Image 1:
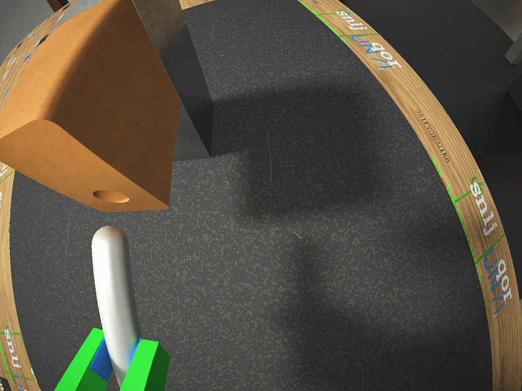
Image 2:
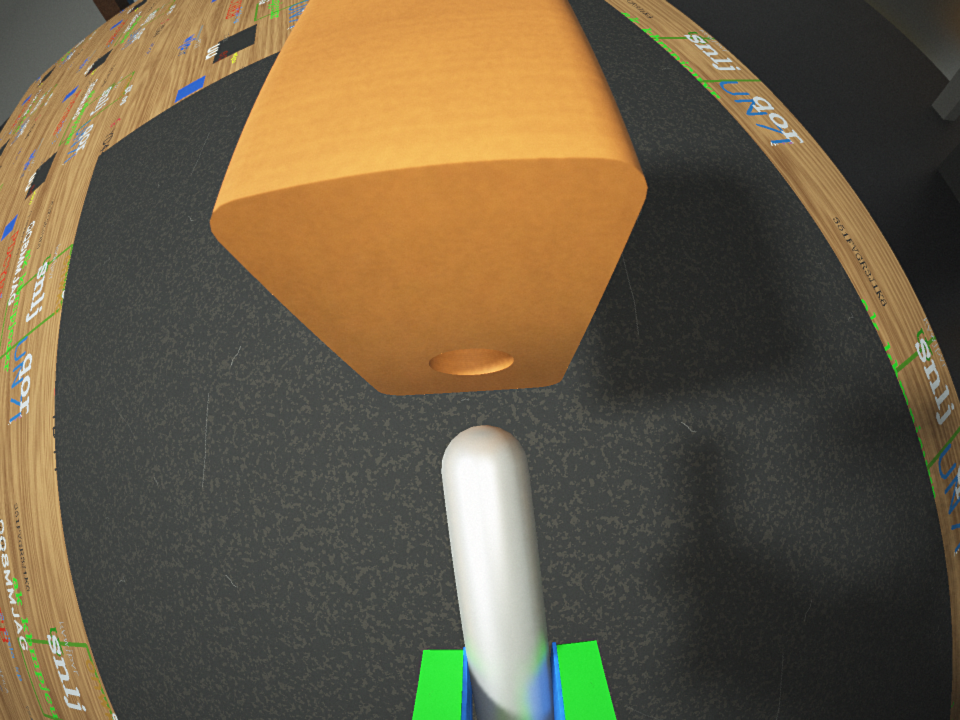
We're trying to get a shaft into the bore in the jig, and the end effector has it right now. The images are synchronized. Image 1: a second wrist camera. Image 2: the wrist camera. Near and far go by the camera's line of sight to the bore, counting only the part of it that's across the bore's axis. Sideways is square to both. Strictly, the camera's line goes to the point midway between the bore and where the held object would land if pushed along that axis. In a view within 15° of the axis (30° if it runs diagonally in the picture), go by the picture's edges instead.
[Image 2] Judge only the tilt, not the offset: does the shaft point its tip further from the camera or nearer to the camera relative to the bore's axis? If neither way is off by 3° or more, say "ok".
Nearer
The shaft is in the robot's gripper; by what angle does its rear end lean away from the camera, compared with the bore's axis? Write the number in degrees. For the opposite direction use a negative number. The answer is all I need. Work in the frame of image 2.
6
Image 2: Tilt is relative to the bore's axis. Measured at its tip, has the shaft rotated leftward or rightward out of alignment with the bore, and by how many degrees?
Leftward, 4°
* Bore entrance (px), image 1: (110, 196)
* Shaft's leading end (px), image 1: (109, 226)
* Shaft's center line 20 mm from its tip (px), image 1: (113, 283)
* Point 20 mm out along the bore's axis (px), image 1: (105, 252)
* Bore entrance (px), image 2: (471, 363)
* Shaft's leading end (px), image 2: (479, 426)
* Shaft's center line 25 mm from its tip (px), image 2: (497, 574)
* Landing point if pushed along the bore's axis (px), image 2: (476, 363)
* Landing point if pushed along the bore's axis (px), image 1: (113, 196)
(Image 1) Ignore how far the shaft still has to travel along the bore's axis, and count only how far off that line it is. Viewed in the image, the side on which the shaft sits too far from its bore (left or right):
Right
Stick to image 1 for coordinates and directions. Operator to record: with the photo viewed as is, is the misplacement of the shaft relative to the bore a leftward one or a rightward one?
Rightward
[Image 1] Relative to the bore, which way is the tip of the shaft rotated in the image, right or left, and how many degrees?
Left, 7 degrees
